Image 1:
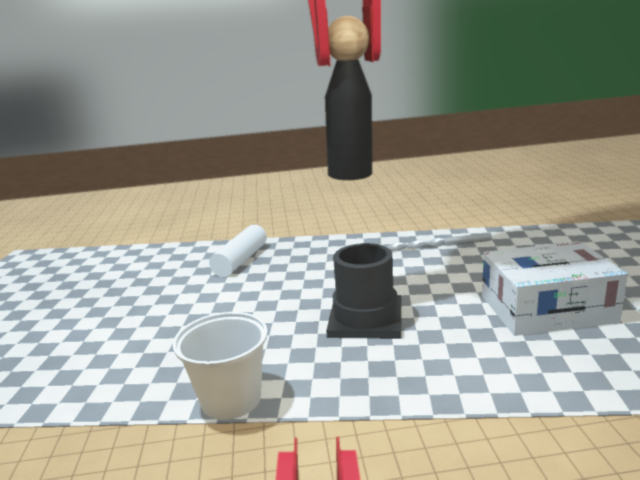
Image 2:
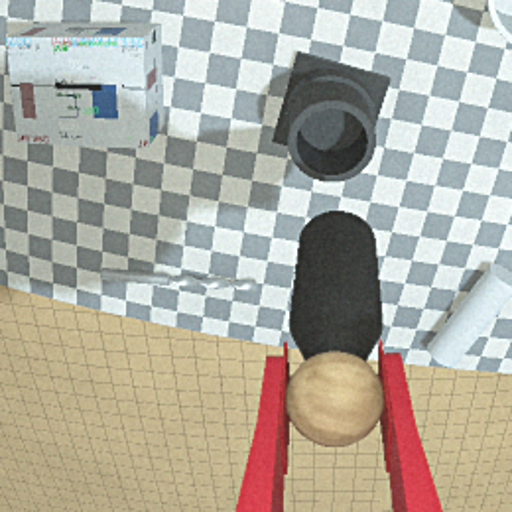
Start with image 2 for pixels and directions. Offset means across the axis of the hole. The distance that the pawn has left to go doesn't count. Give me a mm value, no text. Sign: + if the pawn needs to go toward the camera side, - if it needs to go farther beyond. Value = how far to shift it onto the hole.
18
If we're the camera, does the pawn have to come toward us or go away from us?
toward us
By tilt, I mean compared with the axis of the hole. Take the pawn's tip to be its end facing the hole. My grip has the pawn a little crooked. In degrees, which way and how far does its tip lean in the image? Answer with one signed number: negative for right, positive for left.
-2°
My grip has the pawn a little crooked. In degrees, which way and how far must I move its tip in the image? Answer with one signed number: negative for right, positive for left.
2°
